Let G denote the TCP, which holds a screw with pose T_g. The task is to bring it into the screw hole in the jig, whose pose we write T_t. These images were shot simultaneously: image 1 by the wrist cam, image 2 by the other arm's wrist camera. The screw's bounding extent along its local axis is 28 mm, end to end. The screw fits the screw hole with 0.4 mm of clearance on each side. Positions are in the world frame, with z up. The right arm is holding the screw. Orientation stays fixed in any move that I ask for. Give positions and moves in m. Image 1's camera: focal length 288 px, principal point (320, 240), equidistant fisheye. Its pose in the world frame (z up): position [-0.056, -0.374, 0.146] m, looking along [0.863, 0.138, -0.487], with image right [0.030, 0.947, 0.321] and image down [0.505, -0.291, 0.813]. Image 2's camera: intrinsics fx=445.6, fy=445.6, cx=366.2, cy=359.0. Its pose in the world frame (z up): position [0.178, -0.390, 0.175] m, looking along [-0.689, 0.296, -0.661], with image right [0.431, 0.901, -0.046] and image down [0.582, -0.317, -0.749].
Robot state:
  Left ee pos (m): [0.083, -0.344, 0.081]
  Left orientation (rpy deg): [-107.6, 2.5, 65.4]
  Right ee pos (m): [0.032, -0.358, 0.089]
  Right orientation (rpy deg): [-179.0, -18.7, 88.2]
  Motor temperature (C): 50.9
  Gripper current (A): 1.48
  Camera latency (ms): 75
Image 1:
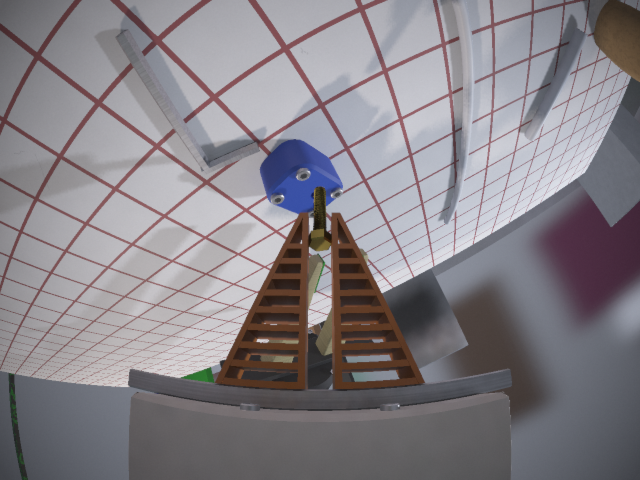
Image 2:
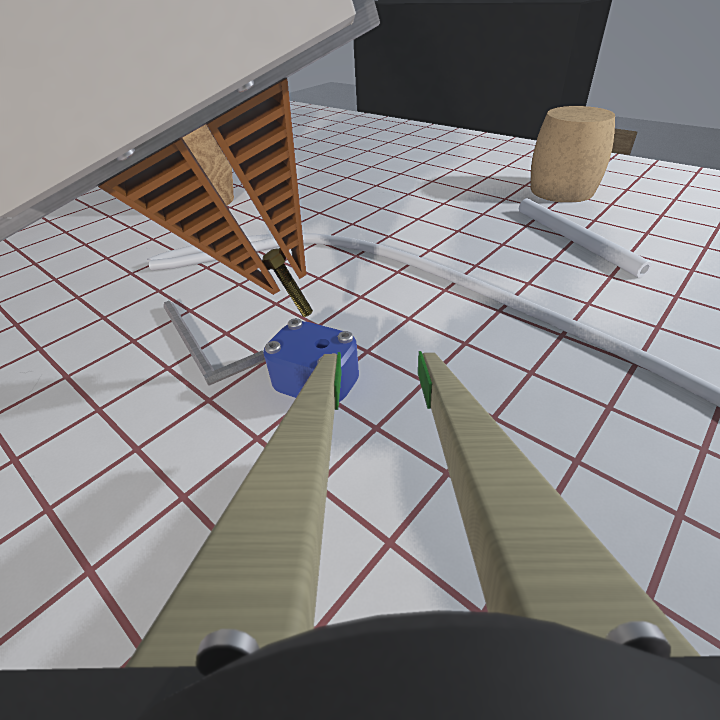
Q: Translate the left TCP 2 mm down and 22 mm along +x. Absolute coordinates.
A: [0.105, -0.344, 0.079]
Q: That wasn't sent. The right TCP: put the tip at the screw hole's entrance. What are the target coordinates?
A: [0.044, -0.357, 0.082]
